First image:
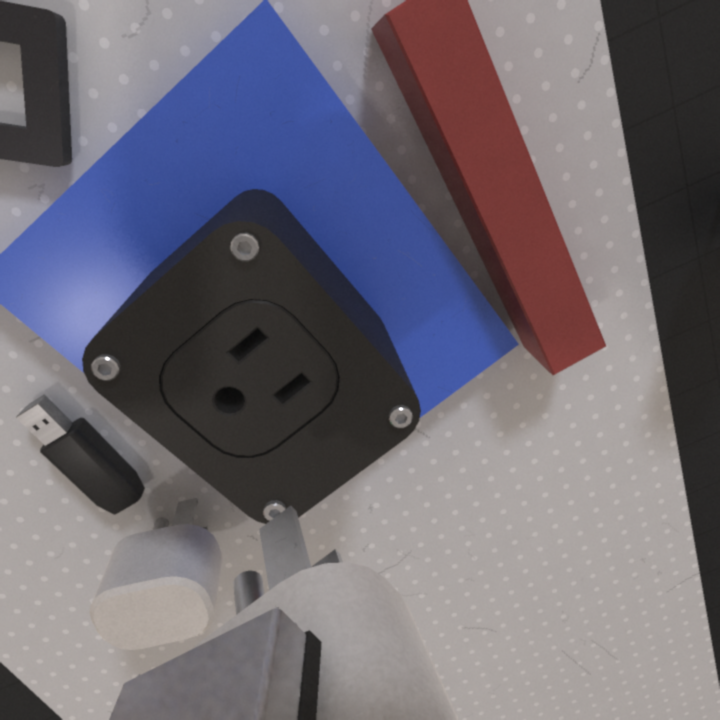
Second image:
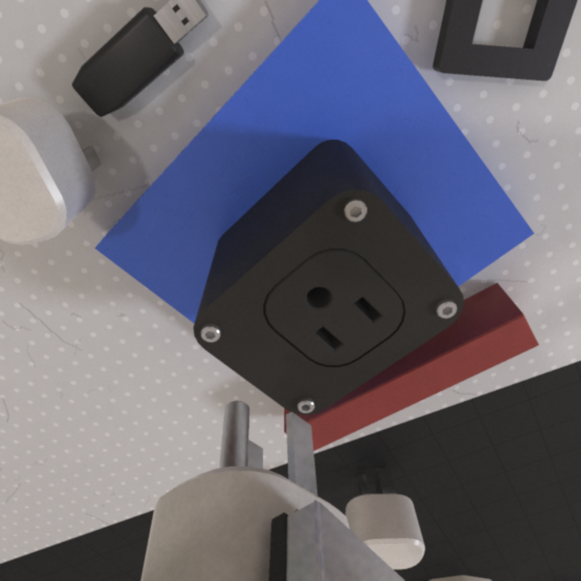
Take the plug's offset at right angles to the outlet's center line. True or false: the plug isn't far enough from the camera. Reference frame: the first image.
False
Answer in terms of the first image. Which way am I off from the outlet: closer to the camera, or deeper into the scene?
Deeper into the scene.
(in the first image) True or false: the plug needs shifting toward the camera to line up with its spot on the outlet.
True
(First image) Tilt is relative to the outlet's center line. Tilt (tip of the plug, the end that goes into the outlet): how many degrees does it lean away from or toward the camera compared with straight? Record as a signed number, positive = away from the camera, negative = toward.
1.9°
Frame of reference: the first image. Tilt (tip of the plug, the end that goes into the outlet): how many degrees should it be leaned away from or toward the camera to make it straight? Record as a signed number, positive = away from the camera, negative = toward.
-1.9°
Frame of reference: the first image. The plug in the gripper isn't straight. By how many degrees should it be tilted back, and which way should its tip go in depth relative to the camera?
1.9°, tip toward the camera
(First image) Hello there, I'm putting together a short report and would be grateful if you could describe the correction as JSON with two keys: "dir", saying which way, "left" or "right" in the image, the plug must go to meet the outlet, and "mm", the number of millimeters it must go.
{"dir": "left", "mm": 6.8}
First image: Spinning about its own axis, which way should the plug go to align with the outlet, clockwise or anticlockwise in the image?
It should go anticlockwise.
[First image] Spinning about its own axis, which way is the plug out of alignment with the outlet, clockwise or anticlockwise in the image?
It's out clockwise.
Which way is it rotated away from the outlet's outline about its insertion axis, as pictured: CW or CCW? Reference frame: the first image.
CW
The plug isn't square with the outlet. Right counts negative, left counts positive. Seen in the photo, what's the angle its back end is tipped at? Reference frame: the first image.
-8.7°
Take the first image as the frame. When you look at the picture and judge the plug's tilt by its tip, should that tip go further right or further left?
The tip should go further right.
